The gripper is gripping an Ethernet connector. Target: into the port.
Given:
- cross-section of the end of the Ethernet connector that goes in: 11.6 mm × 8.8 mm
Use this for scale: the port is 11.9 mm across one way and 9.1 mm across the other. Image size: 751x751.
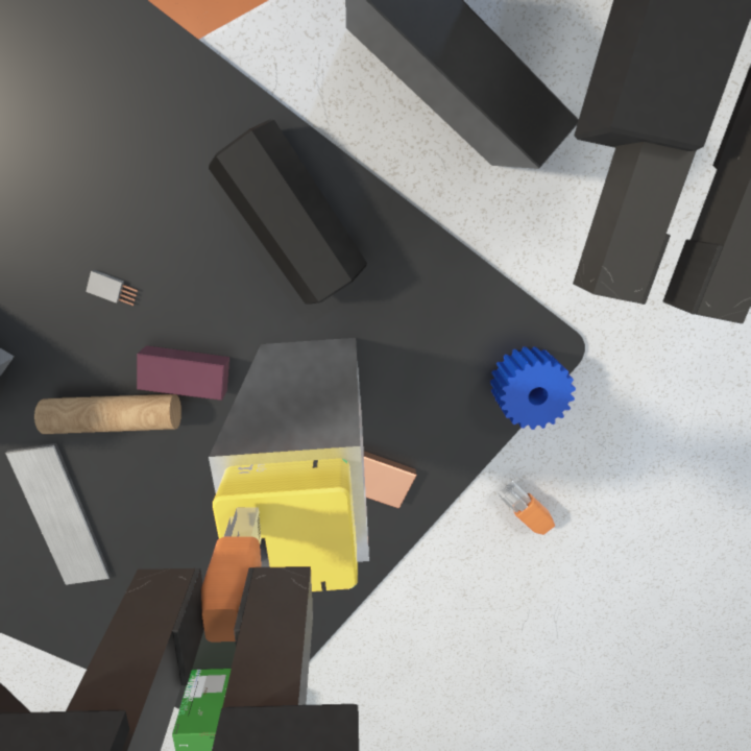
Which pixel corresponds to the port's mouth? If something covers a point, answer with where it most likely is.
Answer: (256, 553)
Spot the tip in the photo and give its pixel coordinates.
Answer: (249, 522)
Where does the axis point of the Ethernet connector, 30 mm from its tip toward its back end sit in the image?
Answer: (229, 596)
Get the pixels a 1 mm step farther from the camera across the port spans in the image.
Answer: 2.5
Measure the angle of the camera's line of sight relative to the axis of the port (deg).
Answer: 41 deg
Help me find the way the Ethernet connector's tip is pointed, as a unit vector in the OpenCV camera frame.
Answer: [-0.04, -0.37, 0.93]
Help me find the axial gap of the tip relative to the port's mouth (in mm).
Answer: 4 mm
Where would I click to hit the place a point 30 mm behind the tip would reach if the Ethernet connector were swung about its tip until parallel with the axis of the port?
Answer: (229, 596)
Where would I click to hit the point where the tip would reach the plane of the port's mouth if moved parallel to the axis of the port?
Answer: (251, 515)
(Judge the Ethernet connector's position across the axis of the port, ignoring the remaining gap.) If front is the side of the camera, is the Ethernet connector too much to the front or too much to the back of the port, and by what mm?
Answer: Too much to the front, 14 mm.
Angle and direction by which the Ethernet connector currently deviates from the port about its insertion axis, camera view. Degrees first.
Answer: 4° clockwise
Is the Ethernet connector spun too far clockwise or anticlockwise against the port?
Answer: clockwise
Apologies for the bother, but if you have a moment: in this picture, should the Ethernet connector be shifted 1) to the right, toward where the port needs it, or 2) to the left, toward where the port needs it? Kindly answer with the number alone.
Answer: 1
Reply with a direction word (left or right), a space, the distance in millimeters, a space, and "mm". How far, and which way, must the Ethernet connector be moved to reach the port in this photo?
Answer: right 5 mm
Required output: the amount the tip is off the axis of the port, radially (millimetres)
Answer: 15 mm
